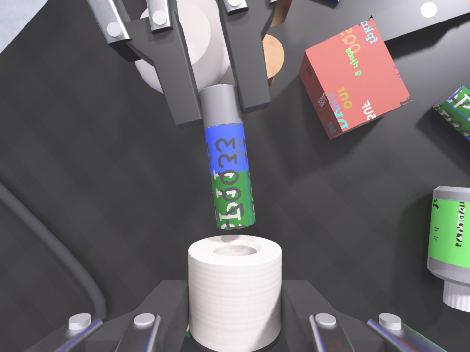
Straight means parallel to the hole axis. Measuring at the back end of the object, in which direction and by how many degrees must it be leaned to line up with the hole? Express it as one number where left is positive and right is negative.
-7°

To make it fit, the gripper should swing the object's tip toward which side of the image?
Left

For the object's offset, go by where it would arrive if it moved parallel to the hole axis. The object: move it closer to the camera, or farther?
Closer

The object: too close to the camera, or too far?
Too far

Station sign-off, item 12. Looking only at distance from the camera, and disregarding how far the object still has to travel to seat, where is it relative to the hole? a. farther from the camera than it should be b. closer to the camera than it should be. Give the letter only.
a
